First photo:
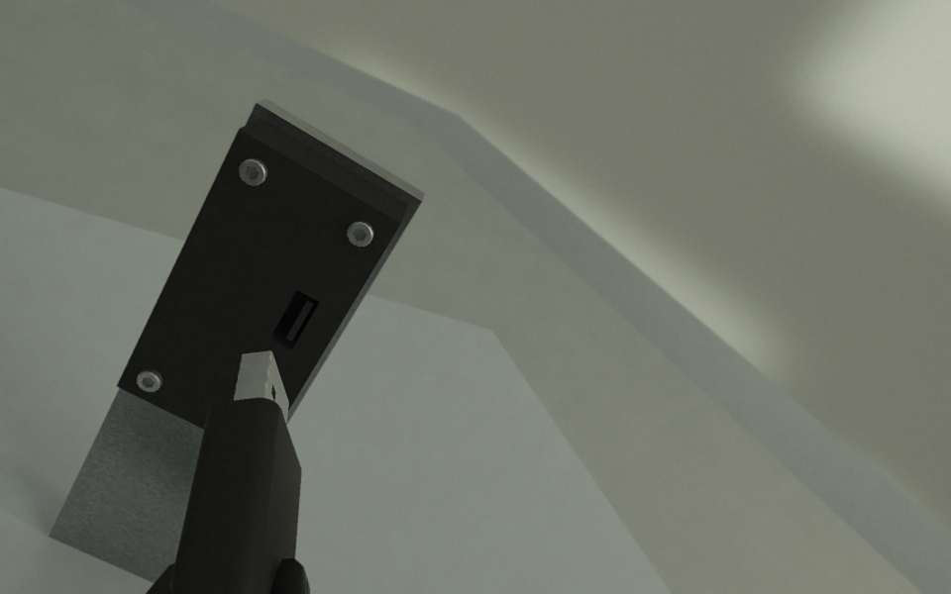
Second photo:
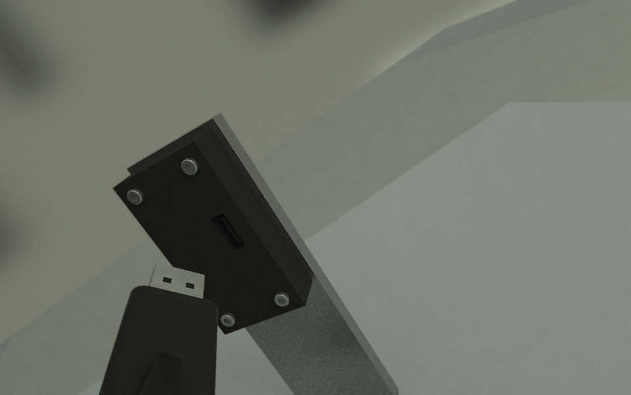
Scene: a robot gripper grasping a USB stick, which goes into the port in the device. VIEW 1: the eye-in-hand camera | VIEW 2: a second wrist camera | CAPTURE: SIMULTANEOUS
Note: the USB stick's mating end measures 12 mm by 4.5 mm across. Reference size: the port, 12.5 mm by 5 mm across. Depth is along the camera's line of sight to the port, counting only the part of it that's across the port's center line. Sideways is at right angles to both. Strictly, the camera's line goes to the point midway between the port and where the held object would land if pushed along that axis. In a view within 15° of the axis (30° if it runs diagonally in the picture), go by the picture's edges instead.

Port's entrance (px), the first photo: (294,320)
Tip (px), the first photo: (266,378)
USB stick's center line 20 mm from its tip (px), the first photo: (250,489)
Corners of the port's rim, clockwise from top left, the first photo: (296,289), (319,302), (291,350), (269,338)
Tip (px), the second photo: (178,275)
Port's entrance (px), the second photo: (227,232)
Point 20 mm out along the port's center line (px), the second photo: (202,270)
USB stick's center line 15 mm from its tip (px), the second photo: (171,318)
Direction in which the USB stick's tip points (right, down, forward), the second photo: [-0.15, -0.44, 0.89]
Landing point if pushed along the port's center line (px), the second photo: (221,217)
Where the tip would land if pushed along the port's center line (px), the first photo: (310,302)
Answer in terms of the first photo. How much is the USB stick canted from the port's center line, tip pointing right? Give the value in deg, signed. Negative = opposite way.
-16
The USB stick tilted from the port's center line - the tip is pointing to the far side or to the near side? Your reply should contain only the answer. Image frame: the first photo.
Near side
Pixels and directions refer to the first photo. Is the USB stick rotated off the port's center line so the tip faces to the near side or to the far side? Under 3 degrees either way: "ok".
Near side
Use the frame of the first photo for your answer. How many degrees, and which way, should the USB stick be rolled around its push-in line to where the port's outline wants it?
35° clockwise.
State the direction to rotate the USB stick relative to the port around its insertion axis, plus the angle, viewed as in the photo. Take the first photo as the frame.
clockwise, 35°
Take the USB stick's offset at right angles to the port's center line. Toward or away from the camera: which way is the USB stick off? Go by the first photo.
Toward the camera
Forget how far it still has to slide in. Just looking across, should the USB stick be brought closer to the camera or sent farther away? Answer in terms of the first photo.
farther away
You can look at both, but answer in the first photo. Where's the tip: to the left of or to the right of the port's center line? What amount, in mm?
1.0 mm right
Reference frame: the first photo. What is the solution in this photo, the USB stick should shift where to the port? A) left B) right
A
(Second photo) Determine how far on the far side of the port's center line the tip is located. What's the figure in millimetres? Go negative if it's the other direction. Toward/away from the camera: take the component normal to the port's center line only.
-3.1
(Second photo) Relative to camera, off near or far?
Near
